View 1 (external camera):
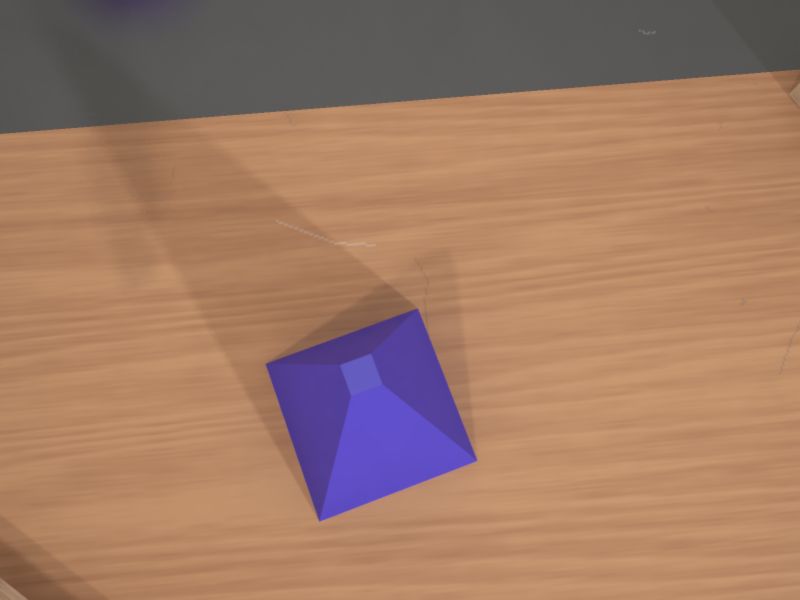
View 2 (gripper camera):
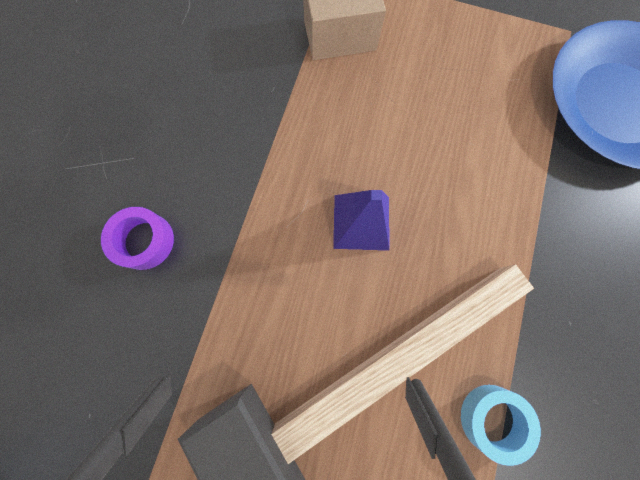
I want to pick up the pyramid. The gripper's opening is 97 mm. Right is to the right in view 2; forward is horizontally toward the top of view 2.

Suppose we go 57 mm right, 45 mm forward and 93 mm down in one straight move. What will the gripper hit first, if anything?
Nothing
